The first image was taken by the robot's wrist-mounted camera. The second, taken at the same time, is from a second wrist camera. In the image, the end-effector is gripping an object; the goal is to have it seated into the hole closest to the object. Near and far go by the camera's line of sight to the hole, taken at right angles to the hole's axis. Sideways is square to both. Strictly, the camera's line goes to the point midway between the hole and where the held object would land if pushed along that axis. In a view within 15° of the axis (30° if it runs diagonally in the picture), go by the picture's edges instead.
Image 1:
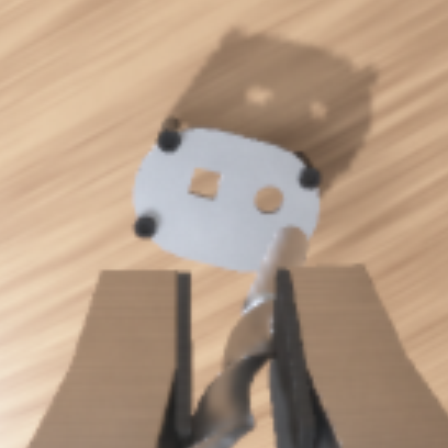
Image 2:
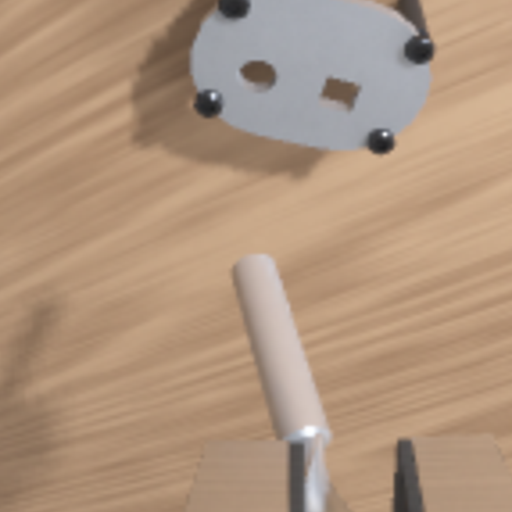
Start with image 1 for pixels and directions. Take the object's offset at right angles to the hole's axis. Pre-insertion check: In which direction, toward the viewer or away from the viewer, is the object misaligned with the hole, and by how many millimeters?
Toward the viewer, 5.0 mm

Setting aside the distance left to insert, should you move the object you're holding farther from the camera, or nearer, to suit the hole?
Farther

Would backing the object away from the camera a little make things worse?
No

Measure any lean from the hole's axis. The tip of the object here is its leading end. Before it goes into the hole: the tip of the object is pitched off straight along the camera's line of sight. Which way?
Away from the lens

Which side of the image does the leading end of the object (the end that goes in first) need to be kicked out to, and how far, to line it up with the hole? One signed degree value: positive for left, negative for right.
13°
